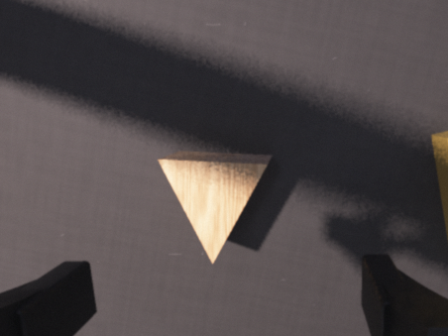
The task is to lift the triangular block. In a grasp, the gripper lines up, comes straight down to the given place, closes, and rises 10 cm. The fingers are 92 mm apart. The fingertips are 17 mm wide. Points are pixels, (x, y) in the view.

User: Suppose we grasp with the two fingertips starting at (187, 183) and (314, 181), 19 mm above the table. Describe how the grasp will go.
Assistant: A finger hits the triangular block on the way in.
